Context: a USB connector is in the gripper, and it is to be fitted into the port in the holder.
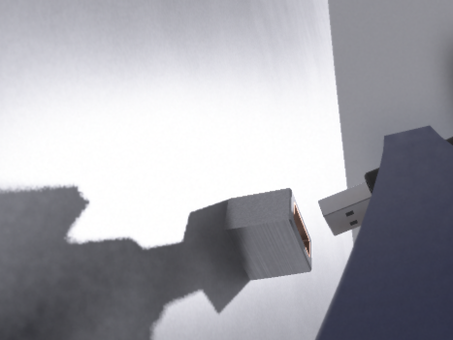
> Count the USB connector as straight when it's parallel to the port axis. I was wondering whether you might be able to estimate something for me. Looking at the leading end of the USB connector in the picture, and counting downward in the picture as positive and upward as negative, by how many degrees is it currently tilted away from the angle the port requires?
+11°
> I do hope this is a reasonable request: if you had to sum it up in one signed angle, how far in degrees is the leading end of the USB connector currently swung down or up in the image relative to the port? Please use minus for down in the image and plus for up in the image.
-11°
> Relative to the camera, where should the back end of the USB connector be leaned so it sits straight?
Toward the camera
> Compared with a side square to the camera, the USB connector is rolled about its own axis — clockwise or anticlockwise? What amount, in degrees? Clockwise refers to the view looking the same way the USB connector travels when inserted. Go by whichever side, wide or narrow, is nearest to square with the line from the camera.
Clockwise, 27 deg
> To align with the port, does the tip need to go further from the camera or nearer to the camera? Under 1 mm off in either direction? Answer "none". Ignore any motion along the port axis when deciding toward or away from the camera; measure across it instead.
Nearer
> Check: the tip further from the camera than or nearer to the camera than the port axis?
Further
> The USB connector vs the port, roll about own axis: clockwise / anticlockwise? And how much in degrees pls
Anticlockwise, 20 deg
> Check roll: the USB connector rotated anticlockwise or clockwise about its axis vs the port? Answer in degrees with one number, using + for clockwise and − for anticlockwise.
-20
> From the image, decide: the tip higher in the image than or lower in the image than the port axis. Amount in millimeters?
Higher, 2 mm
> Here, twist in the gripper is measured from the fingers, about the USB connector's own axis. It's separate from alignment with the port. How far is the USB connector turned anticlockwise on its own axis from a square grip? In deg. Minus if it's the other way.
+30
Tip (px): (325,219)
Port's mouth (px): (301,230)
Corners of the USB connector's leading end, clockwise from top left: (316,200), (328,221), (334,237), (323,216)
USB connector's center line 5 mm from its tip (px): (345,211)
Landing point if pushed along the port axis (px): (304,223)
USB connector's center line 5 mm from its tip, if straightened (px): (346,215)
